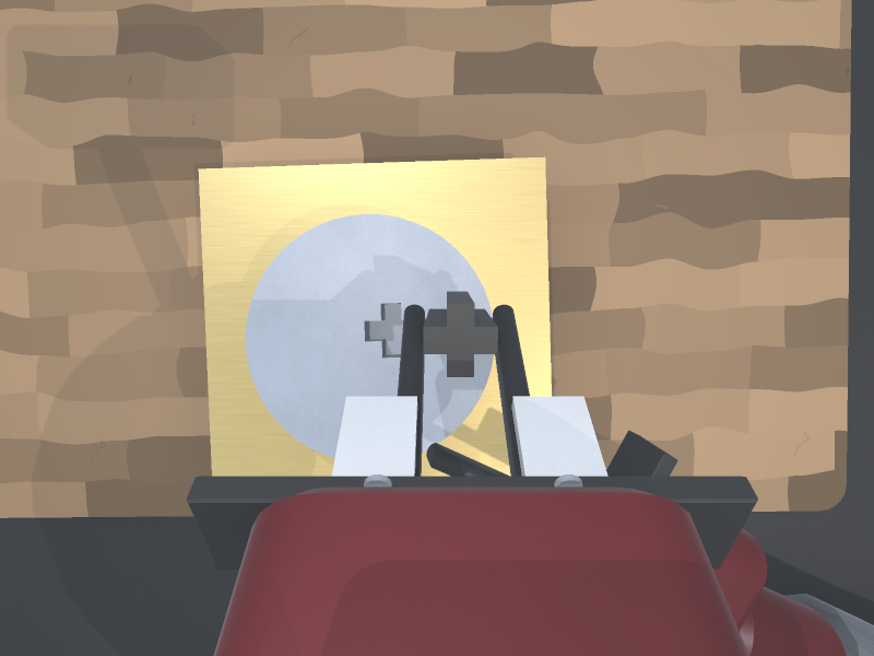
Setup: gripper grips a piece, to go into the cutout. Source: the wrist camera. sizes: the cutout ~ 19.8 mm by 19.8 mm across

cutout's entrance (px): (391, 330)
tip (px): (456, 319)
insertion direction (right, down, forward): [0.01, -0.03, 1.00]
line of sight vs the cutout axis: 5°
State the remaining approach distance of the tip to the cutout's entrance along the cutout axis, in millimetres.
Can't tell exactly when looking along the axis: about 0 to 21 mm. A side view would settle it.
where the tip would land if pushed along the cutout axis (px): (456, 318)
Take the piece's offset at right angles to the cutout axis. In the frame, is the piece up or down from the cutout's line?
It's up from the line in the frame.
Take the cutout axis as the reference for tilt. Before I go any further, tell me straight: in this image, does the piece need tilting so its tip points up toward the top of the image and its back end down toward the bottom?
No
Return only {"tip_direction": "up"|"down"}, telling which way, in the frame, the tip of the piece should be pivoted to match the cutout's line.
{"tip_direction": "down"}
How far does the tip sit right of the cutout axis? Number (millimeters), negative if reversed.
23.6
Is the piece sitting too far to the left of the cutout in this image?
No
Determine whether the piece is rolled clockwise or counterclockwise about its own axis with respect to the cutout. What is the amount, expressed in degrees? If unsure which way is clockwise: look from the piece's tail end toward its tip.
clockwise, 2°
